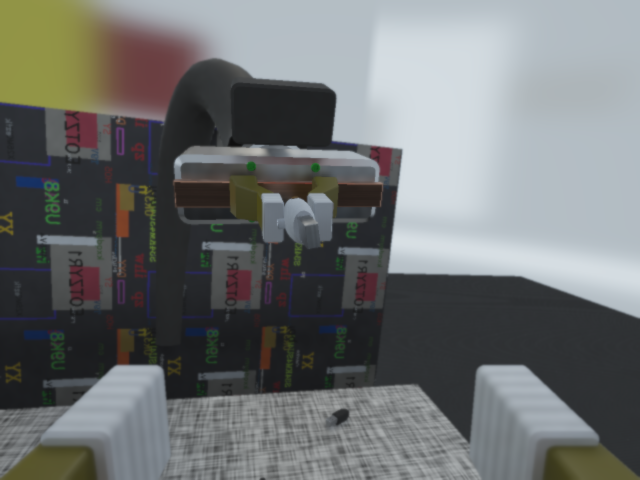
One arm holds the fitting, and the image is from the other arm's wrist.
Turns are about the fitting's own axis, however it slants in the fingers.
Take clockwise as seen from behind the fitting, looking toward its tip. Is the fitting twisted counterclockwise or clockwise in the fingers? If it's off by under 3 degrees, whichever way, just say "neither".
clockwise
